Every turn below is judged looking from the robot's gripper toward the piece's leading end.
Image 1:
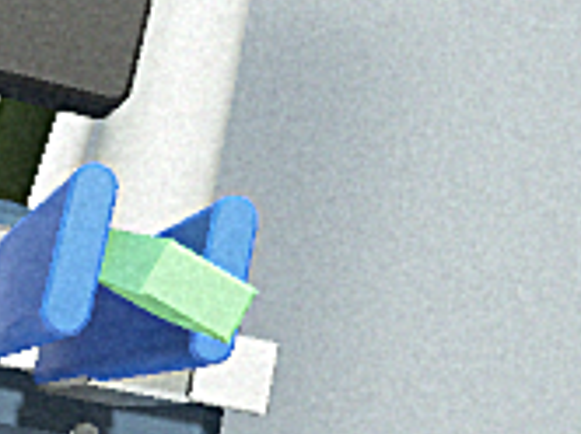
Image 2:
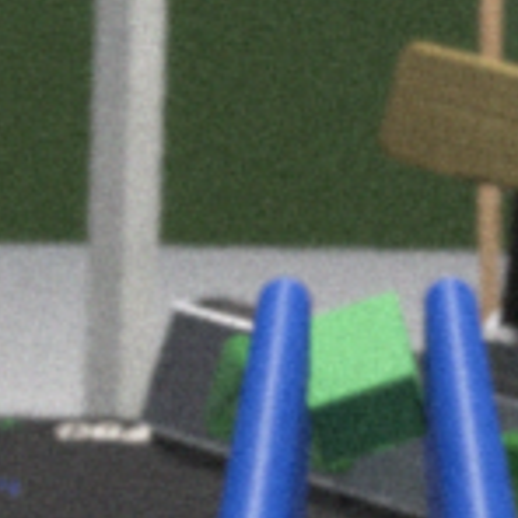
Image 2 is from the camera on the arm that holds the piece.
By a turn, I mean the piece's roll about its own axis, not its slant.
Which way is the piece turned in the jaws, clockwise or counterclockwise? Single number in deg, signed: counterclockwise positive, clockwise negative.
17
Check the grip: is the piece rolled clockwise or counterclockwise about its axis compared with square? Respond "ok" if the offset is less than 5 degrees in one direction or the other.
counterclockwise
